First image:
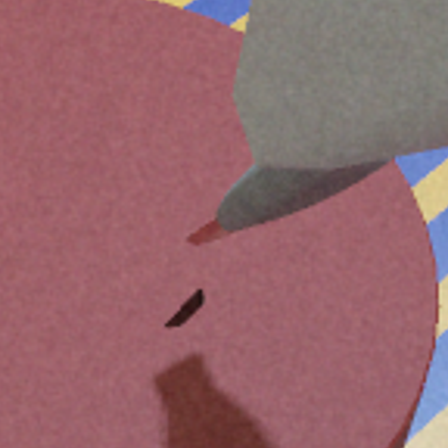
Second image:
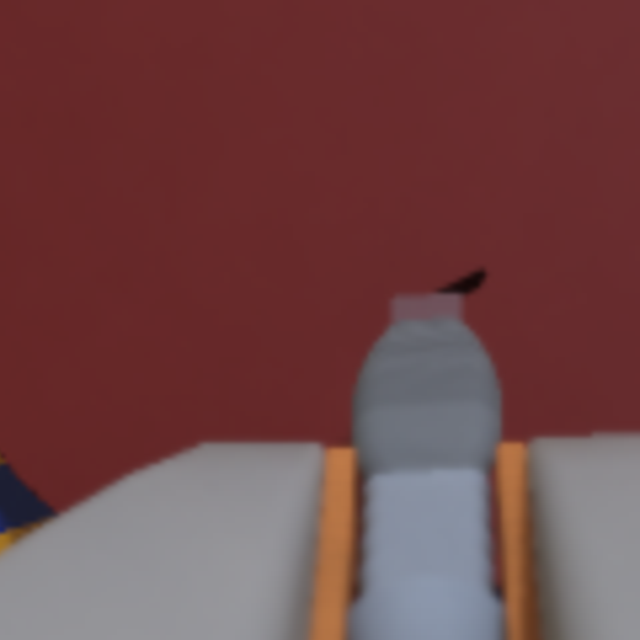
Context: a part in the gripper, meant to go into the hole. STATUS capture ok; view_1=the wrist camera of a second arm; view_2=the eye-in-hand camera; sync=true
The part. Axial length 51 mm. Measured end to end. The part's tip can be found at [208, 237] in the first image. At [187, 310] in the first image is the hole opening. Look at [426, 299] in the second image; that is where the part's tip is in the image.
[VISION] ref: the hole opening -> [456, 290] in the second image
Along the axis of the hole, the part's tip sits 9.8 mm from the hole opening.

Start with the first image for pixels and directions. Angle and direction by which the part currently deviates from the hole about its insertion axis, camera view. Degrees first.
24.4° clockwise

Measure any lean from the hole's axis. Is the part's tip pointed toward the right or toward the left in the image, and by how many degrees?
Toward the left, 26.2°

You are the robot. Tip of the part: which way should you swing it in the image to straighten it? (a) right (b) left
a

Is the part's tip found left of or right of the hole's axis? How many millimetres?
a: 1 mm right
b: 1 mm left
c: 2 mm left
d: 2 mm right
a

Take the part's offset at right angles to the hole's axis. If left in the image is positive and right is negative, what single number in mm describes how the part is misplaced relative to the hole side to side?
-1 mm

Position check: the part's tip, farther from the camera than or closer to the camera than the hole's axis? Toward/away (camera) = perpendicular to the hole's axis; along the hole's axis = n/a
Closer

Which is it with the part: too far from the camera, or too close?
Too close to the camera, 1 mm.

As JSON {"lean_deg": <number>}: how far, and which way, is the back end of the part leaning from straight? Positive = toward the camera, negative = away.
{"lean_deg": 17.3}

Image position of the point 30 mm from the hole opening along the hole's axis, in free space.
[227, 21]

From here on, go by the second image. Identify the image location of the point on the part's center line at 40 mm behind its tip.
[426, 638]

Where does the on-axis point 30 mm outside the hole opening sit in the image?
[340, 260]

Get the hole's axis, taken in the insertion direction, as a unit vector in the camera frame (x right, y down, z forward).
[0.23, 0.29, 0.93]

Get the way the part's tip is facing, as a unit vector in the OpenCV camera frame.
[0.00, -0.19, 0.98]

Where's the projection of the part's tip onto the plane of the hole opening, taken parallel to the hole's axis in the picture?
[459, 306]

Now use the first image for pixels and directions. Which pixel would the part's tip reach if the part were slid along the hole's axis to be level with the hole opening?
[196, 319]
